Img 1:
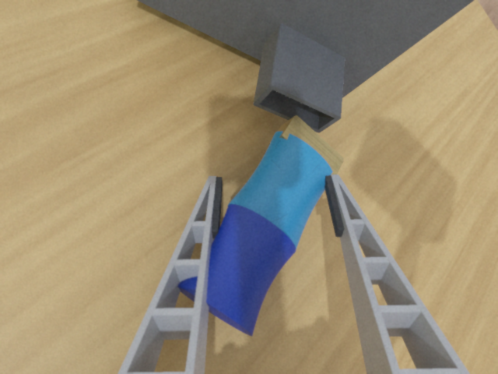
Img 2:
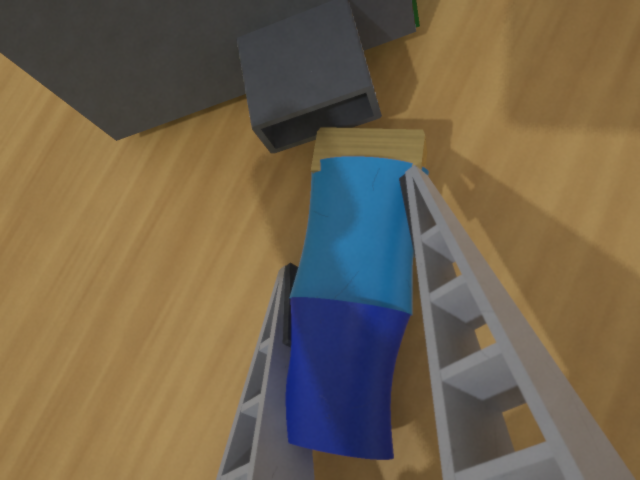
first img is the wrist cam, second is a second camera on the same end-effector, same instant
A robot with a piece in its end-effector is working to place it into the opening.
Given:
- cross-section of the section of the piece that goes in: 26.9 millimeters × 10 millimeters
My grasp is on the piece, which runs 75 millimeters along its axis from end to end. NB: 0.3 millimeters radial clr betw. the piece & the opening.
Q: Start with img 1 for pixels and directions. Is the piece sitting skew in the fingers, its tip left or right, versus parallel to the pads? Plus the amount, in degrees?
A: 30° right
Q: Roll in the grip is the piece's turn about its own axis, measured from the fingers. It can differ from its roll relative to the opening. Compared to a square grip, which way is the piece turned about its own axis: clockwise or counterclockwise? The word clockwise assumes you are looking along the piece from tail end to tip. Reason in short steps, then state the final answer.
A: Across its tip, its midline runs from (290, 120) to (335, 161)
Square in the fingers, that would run from (284, 128) to (343, 153)
So it's rolled about 30° clockwise
=> Clockwise
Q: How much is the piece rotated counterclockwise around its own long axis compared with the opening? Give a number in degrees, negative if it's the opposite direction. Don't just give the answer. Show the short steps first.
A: Across its tip, its midline runs from (290, 120) to (335, 161)
Matched to the opening, that would run from (289, 120) to (336, 160)
So it's rolled about 1° clockwise
=> -1
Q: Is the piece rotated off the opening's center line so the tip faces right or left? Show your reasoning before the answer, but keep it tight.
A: Tip at (313, 141)
50 mm back along its center line: (253, 244)
If it were straight, that would be at (301, 265)
The difference has a component of 49.5 px left
At about 2.91 px/mm, that's 49.5 / 2.91 = 17.0 mm
Its tail end leans asin(17.0 / 50) = 20° that way, so its tip points right
=> Right
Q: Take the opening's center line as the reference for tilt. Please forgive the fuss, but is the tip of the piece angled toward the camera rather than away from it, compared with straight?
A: No
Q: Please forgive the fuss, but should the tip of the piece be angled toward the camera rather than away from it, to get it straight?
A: Yes
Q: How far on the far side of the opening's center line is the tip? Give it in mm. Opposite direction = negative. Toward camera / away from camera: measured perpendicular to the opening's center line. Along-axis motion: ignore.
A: +11.0
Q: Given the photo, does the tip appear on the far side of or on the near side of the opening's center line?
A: Far side
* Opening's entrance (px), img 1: (297, 111)
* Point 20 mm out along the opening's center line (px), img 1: (291, 157)
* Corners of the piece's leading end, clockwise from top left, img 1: (283, 124), (296, 115), (343, 157), (328, 164)
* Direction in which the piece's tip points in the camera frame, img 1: [0.49, -0.77, 0.42]
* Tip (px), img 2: (373, 137)
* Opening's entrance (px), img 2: (318, 122)
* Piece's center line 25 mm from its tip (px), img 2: (359, 230)
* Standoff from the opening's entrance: 5.8 mm
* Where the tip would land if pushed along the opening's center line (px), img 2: (368, 118)
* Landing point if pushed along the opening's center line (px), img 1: (314, 128)
